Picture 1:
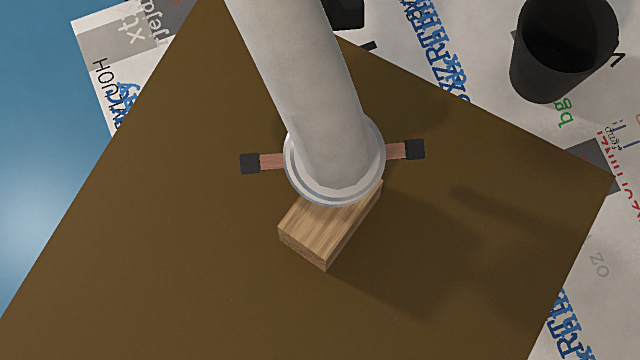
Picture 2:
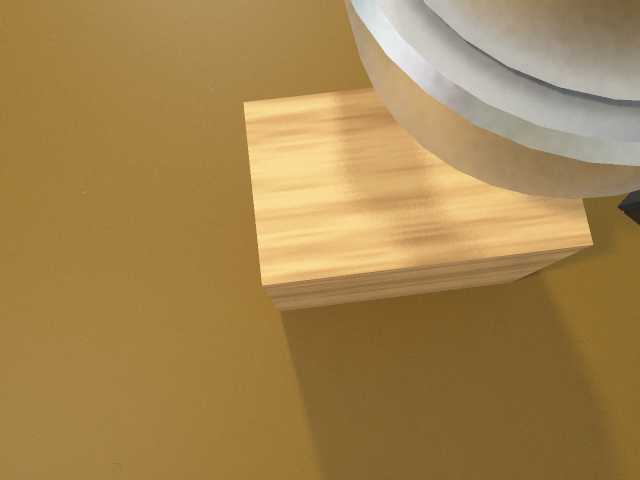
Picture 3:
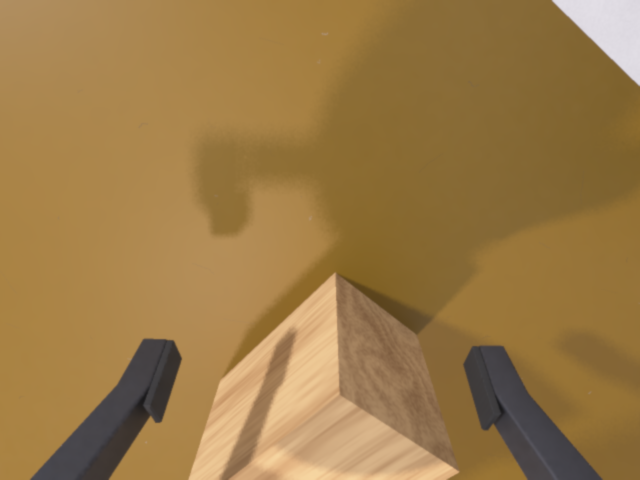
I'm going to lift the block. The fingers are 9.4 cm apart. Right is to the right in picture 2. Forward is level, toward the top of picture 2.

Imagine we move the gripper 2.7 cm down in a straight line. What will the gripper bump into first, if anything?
Nothing
